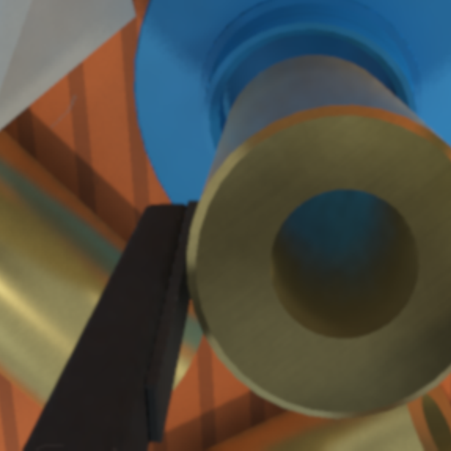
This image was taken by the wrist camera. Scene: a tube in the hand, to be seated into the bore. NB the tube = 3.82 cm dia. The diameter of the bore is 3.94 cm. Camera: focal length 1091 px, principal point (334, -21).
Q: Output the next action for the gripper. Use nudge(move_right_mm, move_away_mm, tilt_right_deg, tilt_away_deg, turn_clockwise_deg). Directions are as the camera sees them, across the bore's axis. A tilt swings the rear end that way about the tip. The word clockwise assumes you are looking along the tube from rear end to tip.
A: nudge(-1.2, -1.4, -2, 20, 0)
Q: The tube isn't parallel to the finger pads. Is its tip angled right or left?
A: left
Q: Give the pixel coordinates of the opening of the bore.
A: (309, 122)
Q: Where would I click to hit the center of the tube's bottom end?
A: (314, 146)
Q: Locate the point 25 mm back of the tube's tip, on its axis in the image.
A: (319, 165)
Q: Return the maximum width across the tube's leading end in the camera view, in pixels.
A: 183
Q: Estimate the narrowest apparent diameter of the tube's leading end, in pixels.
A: 180
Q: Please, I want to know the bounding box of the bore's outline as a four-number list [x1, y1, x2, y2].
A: [218, 38, 400, 201]
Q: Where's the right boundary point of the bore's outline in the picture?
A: (400, 125)
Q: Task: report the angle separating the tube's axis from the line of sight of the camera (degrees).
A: 9
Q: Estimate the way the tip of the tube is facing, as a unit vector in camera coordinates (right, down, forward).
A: [-0.06, 0.01, 1.00]
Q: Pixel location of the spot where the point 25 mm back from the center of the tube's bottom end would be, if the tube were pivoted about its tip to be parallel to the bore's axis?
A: (312, 210)
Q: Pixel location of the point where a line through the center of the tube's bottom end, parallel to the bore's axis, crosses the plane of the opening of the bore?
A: (315, 127)
